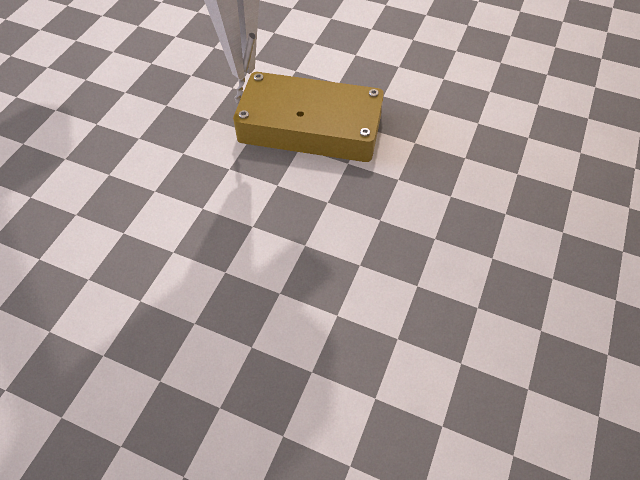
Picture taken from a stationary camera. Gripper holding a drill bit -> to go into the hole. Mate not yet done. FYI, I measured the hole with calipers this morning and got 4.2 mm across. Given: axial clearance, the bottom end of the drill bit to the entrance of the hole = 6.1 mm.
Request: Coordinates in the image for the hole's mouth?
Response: [300, 114]
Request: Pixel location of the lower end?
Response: [236, 101]
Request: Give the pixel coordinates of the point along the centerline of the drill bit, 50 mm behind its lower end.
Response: [249, 45]
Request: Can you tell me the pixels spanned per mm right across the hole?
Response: 1.8
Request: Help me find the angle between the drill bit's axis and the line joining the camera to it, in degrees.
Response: 31°
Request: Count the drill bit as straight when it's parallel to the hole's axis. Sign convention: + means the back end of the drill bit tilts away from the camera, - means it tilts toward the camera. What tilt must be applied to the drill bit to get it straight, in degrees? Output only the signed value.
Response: +18
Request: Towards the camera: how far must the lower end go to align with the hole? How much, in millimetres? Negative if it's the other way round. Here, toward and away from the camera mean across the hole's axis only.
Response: 7.8
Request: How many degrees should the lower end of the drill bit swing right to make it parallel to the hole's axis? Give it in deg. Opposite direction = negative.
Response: 13
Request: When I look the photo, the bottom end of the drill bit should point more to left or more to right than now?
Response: right
